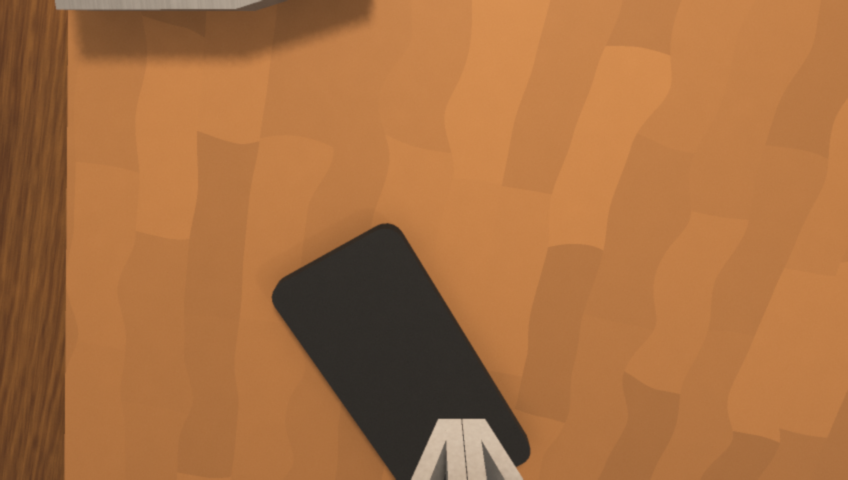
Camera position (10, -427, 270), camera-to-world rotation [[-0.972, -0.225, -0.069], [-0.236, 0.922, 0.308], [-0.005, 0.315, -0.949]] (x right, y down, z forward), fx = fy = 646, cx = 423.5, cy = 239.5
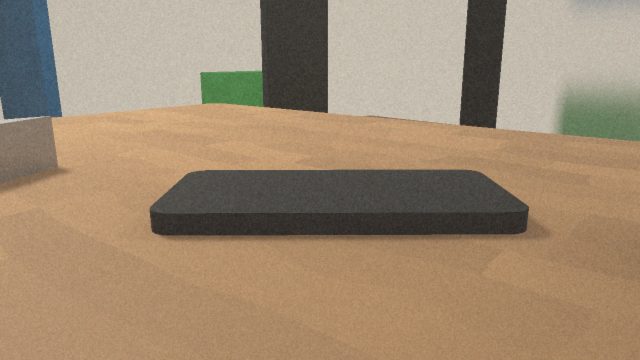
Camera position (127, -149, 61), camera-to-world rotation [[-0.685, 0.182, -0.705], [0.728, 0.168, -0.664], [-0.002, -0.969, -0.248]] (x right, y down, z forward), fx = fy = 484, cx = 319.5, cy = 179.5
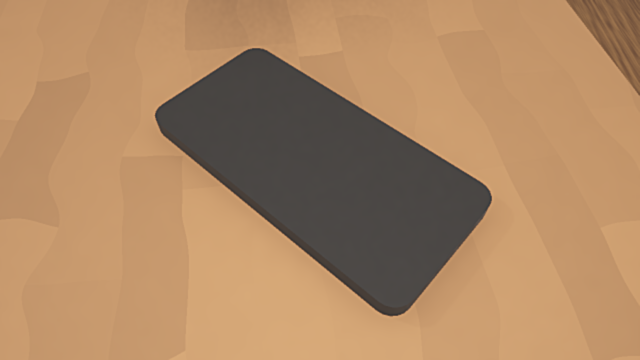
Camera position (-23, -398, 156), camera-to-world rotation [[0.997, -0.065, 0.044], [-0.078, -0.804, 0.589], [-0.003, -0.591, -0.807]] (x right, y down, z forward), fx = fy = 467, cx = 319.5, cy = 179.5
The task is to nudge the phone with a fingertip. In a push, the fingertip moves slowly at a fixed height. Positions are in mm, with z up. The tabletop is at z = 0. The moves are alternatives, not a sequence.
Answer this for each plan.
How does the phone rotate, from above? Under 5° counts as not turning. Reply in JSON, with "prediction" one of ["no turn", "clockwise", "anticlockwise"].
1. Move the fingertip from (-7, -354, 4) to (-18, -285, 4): {"prediction": "anticlockwise"}
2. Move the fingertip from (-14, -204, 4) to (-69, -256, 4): {"prediction": "anticlockwise"}
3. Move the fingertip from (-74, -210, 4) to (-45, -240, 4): {"prediction": "no turn"}
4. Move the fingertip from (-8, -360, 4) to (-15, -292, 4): {"prediction": "anticlockwise"}
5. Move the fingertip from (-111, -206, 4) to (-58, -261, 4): {"prediction": "anticlockwise"}
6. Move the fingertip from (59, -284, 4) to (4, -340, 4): {"prediction": "clockwise"}
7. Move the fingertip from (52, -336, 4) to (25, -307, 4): {"prediction": "no turn"}
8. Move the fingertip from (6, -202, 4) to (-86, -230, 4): {"prediction": "anticlockwise"}
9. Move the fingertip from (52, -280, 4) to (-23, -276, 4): {"prediction": "clockwise"}
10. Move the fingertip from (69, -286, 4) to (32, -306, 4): {"prediction": "clockwise"}
